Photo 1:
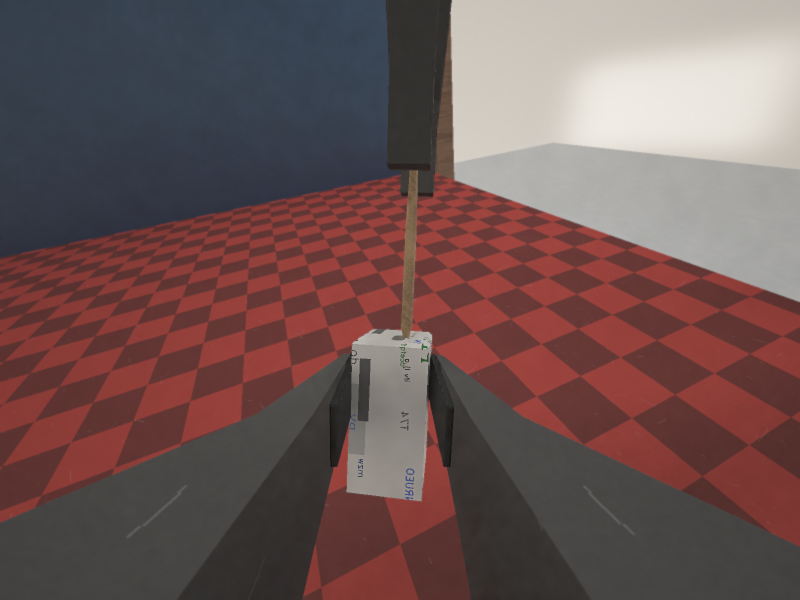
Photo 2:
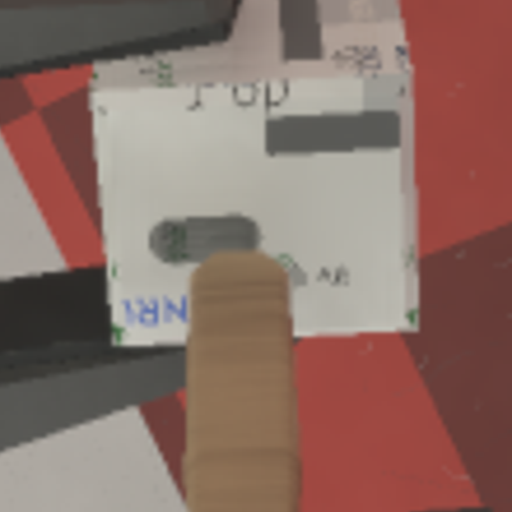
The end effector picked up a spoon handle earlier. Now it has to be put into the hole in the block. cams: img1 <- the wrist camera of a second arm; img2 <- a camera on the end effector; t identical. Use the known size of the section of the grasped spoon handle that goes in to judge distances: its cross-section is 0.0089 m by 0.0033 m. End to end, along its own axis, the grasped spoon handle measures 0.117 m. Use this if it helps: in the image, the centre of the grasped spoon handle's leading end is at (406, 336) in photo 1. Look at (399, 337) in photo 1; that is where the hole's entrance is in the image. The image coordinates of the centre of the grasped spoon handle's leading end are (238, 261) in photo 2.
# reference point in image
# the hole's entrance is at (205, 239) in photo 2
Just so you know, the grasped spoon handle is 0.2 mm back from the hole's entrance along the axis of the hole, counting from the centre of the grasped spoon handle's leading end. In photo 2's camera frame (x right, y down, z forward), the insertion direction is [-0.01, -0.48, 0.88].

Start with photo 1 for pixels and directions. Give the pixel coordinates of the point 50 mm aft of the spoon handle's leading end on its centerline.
(412, 194)

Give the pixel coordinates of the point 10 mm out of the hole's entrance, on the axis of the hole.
(400, 309)

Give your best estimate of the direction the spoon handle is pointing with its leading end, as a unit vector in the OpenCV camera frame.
[-0.05, 1.00, 0.06]

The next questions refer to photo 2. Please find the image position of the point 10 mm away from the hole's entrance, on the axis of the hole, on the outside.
(204, 289)

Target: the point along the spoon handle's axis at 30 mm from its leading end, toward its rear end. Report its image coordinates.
(242, 426)

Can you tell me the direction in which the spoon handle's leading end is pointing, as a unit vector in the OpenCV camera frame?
[-0.01, -0.48, 0.88]

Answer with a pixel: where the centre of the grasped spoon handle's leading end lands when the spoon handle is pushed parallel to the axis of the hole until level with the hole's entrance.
(238, 260)

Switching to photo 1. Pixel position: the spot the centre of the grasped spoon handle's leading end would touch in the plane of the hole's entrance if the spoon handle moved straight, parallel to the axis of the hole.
(406, 337)

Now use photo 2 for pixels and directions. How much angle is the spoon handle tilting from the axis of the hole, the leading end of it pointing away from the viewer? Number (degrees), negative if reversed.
0

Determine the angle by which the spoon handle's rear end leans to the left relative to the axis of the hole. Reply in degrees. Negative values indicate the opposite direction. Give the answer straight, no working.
0

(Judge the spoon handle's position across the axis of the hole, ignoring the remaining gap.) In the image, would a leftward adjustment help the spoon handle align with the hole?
Yes

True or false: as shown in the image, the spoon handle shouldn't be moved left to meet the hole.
False

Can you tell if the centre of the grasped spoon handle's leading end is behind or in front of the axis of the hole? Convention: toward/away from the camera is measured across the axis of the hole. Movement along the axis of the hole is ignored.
behind

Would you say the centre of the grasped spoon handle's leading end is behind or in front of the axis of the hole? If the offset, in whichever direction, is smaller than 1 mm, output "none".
behind

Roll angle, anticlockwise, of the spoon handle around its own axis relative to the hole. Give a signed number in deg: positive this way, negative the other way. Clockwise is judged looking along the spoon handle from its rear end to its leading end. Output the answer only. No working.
0

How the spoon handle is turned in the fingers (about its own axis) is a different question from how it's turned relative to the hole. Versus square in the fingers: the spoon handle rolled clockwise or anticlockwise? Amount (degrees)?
0 degrees

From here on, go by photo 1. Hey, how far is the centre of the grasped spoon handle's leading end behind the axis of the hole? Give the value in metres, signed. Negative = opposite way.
+0.0025

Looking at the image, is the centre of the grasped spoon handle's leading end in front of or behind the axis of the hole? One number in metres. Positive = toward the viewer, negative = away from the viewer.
-0.0025
